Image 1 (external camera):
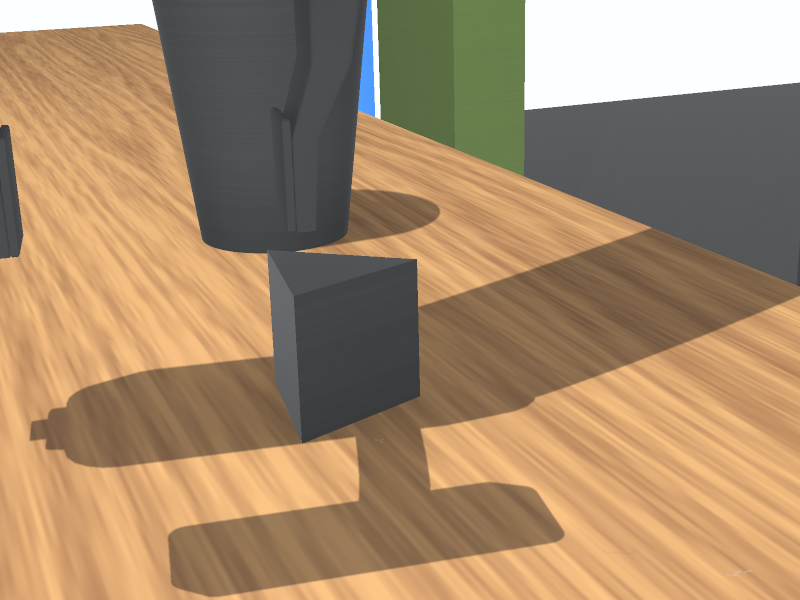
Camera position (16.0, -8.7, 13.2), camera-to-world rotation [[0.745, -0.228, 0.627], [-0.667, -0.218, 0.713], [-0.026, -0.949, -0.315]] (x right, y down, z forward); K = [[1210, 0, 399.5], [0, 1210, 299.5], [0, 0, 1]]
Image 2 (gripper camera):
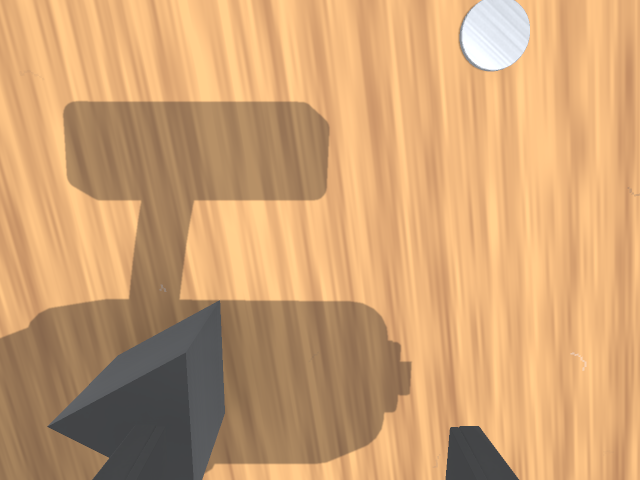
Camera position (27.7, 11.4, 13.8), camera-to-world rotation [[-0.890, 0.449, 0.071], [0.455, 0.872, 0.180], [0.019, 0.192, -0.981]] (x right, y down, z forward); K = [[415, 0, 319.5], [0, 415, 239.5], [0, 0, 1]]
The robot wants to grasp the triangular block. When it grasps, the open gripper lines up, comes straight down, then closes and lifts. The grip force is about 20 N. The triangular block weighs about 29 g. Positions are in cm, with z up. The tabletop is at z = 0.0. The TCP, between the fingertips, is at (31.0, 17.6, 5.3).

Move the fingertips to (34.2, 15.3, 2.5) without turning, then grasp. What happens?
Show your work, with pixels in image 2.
Open fingertips: (65, 376) and (286, 377)
Their height above the table: 2.5 cm
Way in: clear.
The fingers overlap it by 1.5 cm from their tips.
Width at the pads: 3.7 cm
Once gripped, the pads press on it head-on.
Weight: about 29 g
Center of mass: (168, 387), 0.6 cm horizontally from the middle of where it's gripped
The pads can hold that.
Answer: It's held firmly, and lifts cleanly.

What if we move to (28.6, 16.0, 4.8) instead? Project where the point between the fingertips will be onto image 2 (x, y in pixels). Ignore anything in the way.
(365, 352)

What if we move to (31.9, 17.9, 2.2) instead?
(286, 409)

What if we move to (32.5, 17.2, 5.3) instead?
(241, 476)

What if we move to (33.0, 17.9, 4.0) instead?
(246, 465)
